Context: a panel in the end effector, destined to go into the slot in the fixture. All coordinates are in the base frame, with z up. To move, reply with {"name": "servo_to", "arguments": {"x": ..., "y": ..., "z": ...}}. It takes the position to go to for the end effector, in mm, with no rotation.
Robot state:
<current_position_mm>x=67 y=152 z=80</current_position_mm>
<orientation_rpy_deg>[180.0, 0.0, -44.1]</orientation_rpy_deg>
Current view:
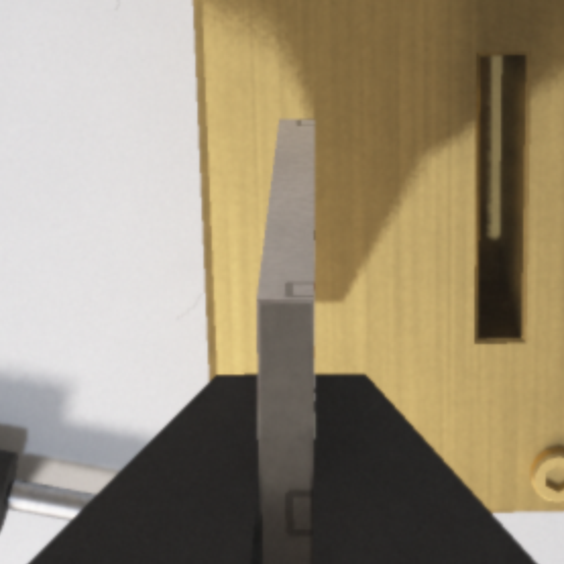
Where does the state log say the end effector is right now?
x=67 y=152 z=80

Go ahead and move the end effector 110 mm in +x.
{"name": "servo_to", "arguments": {"x": 177, "y": 152, "z": 80}}

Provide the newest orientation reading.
[180.0, 0.0, -44.1]
